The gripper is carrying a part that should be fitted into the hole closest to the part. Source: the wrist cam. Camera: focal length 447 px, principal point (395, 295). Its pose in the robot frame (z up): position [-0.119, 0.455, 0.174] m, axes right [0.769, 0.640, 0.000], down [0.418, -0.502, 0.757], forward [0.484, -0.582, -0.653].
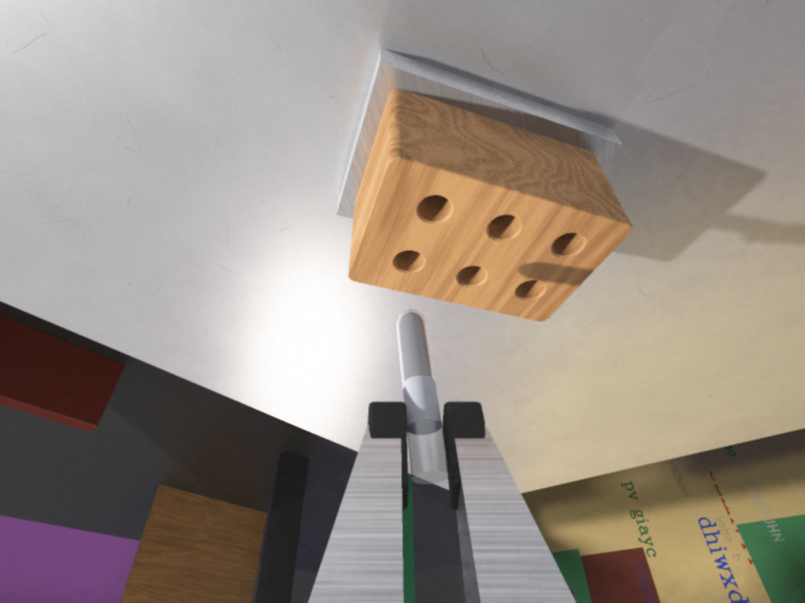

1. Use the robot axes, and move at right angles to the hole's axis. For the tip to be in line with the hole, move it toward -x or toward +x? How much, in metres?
+x, 0.004 m
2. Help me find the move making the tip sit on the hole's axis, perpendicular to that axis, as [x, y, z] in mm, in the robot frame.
[3.8, -4.0, 0.0]
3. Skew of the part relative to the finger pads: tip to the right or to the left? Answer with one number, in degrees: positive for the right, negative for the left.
-4
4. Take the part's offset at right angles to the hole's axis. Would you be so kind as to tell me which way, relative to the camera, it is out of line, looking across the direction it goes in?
Toward the camera
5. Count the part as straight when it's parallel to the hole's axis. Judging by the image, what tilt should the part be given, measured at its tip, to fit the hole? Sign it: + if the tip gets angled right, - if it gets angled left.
4°
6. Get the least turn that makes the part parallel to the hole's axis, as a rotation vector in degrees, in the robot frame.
[3, -3, 0]
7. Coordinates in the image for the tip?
(409, 312)
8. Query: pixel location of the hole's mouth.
(409, 262)
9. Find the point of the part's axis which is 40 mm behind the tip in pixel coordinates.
(426, 440)
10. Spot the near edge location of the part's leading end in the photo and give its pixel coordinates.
(409, 308)
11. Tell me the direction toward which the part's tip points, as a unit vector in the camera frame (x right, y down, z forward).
[-0.08, -0.76, 0.65]
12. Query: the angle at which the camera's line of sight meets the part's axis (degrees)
52 degrees
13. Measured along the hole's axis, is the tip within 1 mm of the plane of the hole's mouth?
No
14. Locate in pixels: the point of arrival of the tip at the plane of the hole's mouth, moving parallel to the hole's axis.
(408, 250)
